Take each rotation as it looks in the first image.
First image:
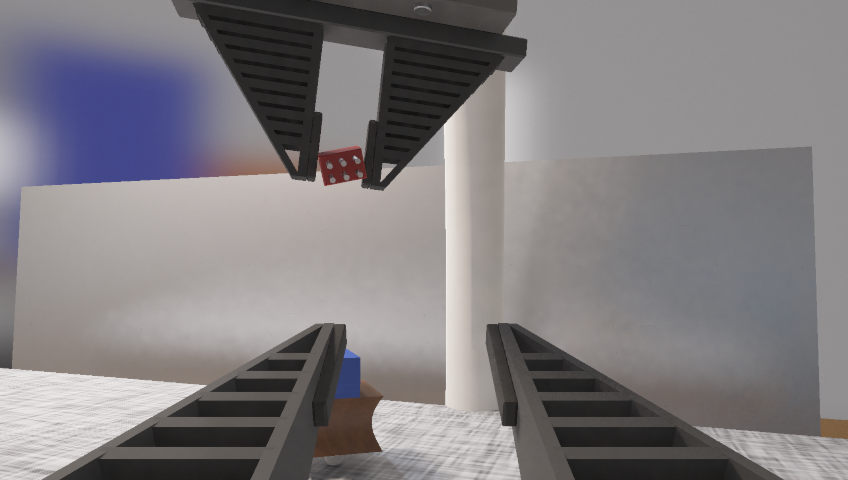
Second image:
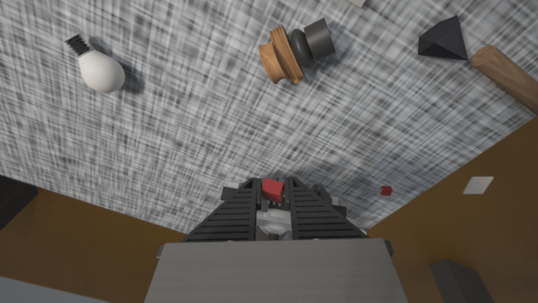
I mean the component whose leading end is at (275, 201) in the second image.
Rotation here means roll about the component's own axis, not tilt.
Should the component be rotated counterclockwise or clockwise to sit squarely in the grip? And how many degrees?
Clockwise, 18°

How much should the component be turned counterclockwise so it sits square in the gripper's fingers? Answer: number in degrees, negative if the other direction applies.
-18
